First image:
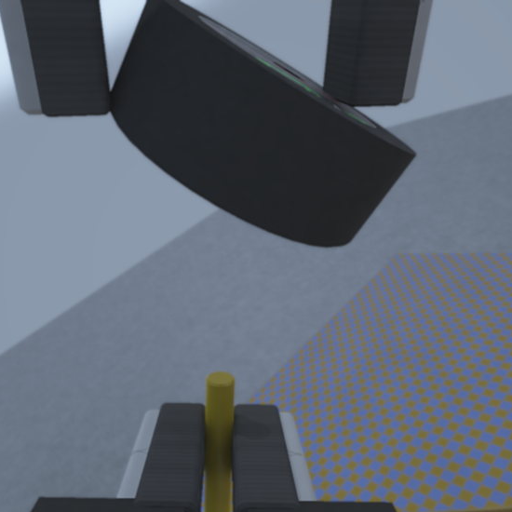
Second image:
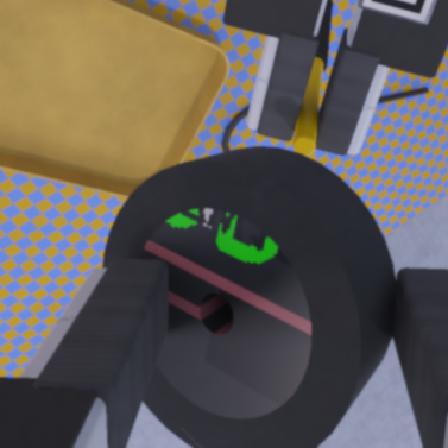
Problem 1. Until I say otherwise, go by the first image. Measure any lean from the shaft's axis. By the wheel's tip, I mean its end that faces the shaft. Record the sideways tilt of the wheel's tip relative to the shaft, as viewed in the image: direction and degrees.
Left, 27°

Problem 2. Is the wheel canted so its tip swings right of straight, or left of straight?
Left

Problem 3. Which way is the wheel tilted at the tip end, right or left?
Left

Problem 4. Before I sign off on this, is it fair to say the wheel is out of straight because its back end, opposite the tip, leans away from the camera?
No

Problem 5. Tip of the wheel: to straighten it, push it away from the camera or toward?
Toward

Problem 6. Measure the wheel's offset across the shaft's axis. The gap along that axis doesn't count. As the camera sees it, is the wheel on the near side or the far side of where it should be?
the far side

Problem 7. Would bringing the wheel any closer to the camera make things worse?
No

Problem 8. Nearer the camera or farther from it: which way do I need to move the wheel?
Nearer the camera.

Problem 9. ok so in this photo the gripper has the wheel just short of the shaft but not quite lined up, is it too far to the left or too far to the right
too far to the right

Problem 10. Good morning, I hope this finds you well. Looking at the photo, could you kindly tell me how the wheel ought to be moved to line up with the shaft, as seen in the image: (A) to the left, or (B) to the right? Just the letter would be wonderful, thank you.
A

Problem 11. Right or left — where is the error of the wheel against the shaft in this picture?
Right
